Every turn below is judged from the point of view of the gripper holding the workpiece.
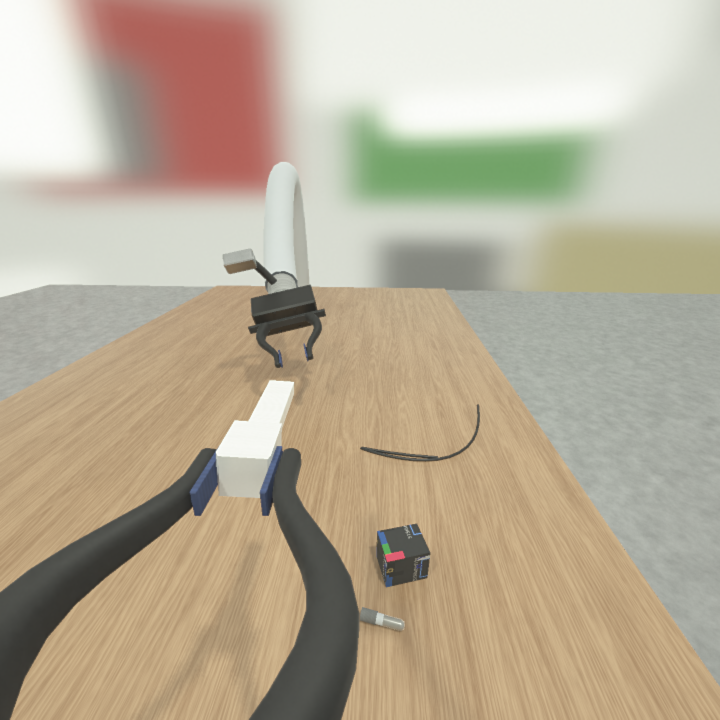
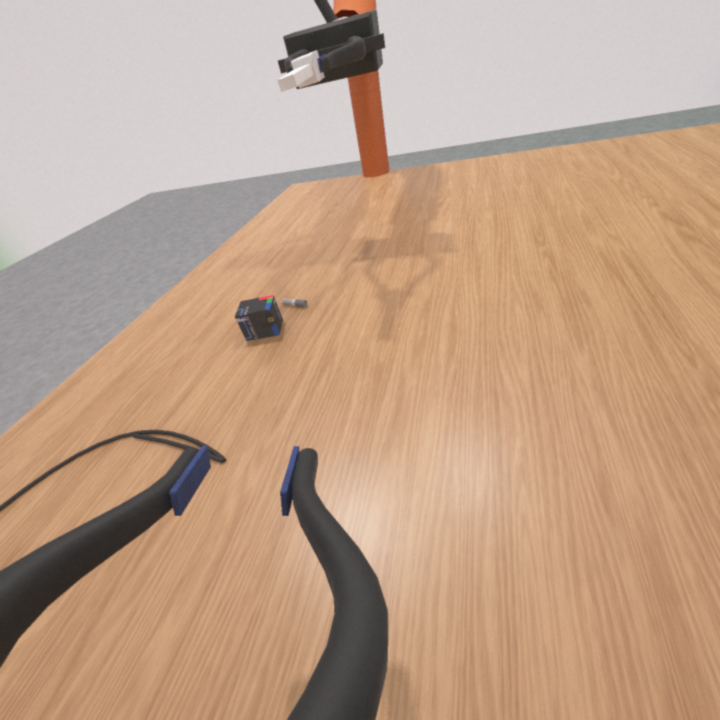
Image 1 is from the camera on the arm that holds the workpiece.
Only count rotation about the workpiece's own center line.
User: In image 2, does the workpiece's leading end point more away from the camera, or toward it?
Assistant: Toward
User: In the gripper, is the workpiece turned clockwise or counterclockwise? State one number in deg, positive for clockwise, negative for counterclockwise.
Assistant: 5
